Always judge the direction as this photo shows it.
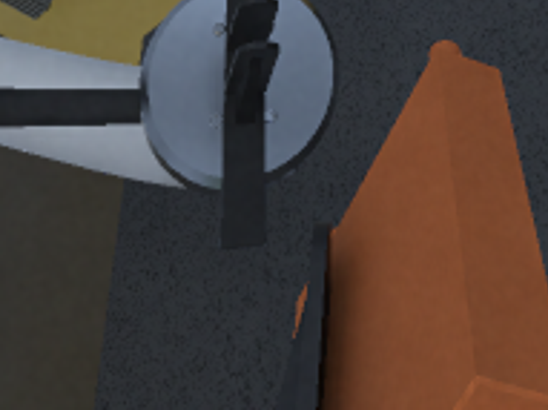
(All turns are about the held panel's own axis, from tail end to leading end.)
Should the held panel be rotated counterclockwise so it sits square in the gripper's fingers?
yes

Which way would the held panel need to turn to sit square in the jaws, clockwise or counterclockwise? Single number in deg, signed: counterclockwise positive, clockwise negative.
24

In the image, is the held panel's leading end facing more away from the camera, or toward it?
away
